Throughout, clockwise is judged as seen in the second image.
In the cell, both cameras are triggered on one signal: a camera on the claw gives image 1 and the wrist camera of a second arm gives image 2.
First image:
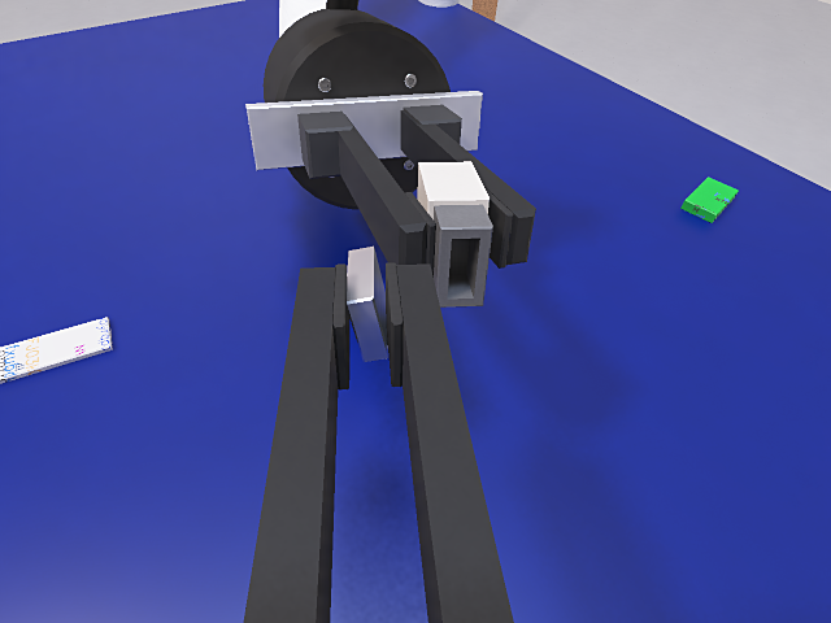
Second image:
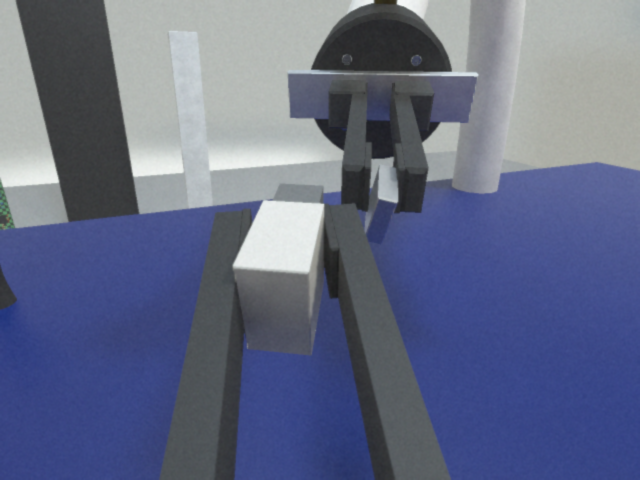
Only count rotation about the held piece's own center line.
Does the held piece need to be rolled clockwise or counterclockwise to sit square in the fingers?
counterclockwise
